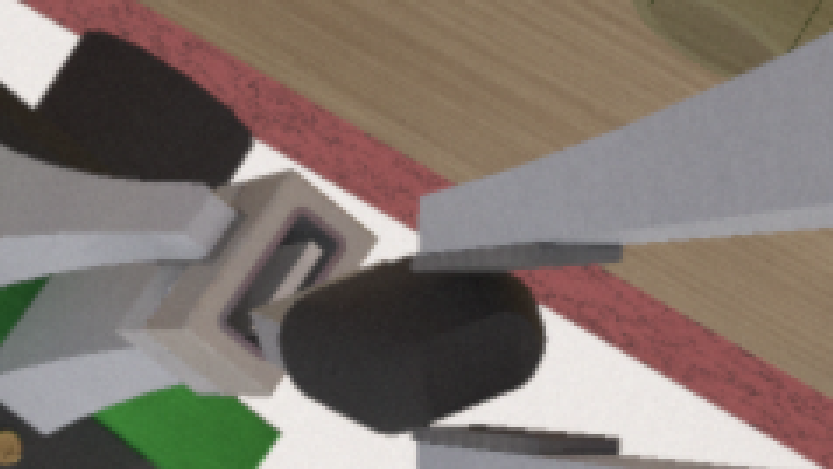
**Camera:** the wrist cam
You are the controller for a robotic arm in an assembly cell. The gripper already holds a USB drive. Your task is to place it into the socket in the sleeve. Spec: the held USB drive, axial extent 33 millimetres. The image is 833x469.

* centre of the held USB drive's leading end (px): (326, 309)
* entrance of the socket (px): (282, 282)
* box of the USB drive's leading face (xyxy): [248, 257, 403, 363]
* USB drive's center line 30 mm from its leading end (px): (457, 358)
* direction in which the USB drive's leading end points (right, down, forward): [-0.23, -0.13, 0.96]
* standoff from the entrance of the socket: 21.9 mm
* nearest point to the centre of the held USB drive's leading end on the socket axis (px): (372, 274)
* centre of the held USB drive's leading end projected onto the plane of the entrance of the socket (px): (242, 314)
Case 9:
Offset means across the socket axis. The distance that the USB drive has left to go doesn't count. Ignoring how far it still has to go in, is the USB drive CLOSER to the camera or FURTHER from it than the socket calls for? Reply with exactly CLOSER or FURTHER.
CLOSER
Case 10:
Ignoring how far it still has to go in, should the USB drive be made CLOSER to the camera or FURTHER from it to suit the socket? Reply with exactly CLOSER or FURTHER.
FURTHER
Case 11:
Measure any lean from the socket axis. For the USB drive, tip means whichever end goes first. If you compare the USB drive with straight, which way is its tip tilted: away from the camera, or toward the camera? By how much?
Away from the camera, 4 degrees
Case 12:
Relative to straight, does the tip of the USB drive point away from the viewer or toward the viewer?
away
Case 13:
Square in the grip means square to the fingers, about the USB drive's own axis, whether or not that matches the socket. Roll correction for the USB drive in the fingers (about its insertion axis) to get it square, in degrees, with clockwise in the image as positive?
21°
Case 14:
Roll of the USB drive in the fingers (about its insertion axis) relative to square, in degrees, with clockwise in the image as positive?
-21°
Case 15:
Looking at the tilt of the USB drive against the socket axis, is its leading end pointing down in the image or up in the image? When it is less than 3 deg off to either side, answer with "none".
up
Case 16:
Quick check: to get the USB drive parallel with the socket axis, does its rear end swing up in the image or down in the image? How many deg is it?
up, 7 deg
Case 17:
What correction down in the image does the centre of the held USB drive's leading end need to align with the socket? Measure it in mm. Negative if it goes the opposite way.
-2.6
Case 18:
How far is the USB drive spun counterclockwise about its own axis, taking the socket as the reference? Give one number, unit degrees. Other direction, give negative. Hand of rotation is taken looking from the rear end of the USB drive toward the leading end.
-33
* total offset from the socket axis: 4.8 mm
